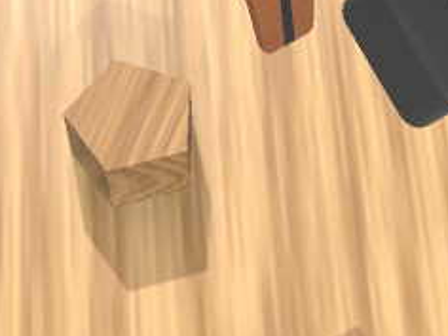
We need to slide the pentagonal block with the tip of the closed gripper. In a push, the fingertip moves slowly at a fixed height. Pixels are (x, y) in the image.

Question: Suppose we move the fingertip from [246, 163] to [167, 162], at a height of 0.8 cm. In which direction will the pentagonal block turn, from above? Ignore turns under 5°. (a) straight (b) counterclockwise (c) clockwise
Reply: c
